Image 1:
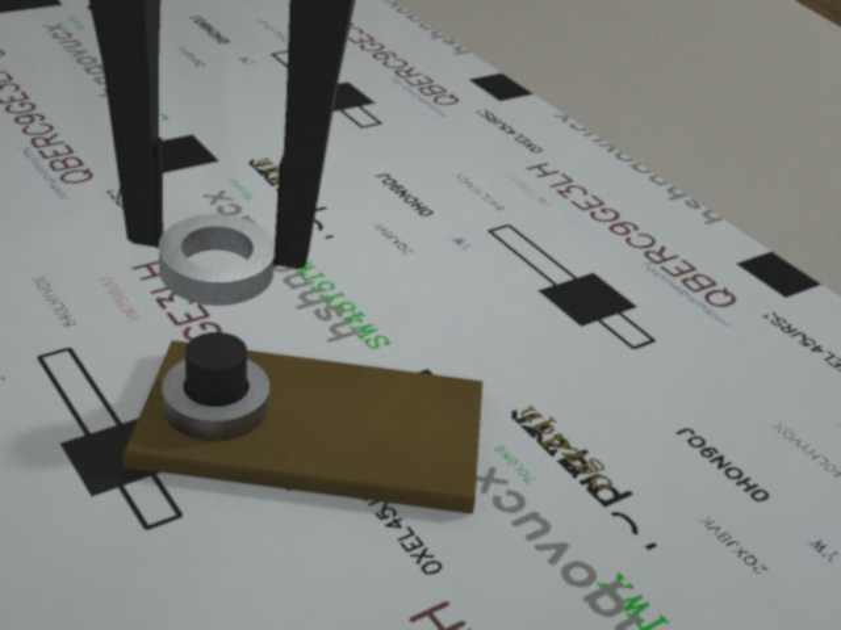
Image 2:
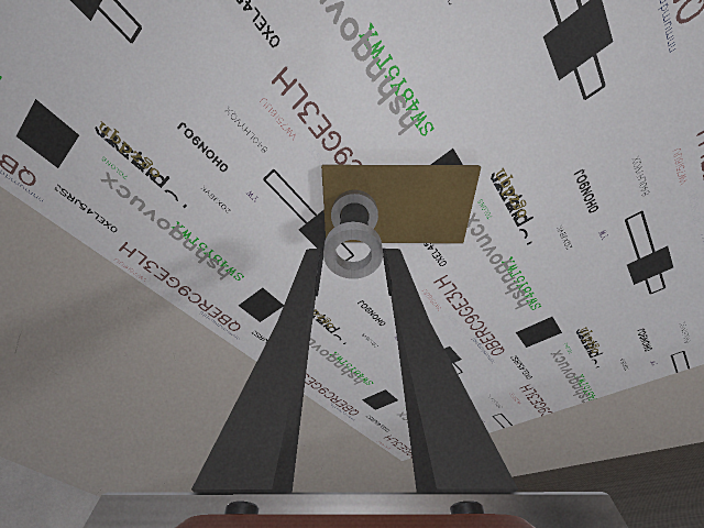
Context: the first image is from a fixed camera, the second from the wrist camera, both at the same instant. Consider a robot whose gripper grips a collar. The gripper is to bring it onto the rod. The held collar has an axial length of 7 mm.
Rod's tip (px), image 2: (354, 225)
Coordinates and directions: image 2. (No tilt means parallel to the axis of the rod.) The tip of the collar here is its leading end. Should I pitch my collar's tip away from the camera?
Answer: Yes.
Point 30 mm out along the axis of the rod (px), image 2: (352, 252)
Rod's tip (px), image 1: (216, 350)
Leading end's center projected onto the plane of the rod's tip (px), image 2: (354, 225)
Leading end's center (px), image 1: (216, 270)
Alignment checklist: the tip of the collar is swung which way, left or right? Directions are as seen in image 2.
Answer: left
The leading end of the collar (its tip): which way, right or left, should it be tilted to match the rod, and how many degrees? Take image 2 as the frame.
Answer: Right, 2°
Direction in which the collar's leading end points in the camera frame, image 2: [0.00, -0.59, 0.81]
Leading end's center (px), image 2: (353, 247)
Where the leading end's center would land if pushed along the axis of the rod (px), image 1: (216, 350)
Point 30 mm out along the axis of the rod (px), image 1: (216, 253)
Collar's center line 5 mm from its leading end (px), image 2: (353, 252)
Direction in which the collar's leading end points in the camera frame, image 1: [-0.12, 0.78, 0.62]
